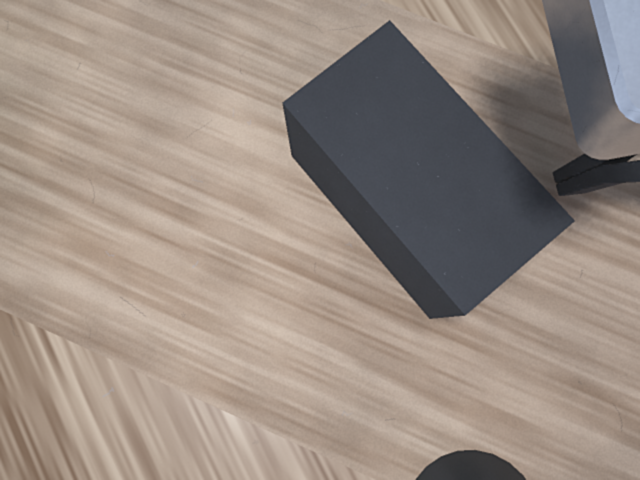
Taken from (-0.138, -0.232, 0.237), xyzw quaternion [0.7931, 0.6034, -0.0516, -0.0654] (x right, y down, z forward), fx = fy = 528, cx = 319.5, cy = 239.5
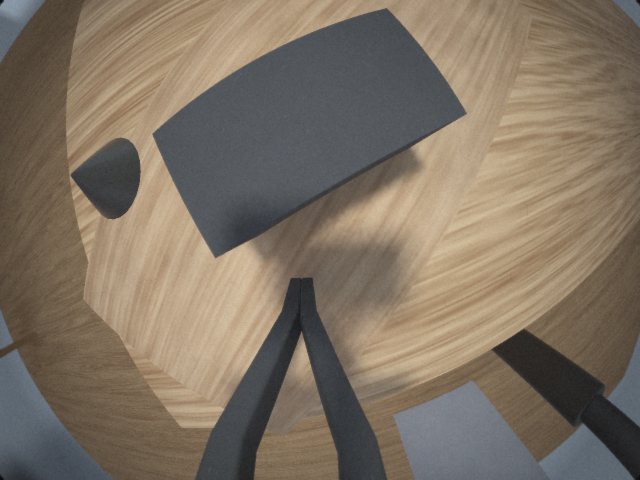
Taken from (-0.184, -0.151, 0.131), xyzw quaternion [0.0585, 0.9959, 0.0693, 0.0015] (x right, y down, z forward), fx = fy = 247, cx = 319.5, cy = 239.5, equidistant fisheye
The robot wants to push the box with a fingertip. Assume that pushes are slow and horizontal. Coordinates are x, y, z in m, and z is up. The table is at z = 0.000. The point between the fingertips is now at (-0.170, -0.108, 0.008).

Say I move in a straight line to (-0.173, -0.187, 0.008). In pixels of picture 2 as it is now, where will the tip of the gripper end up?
(287, 138)

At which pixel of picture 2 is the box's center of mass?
(309, 133)

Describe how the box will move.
It slides, and turns clockwise by about 40° (seen from above).

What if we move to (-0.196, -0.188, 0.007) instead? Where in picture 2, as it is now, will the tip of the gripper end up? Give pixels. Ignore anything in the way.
(334, 131)

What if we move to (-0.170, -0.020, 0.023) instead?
(321, 422)
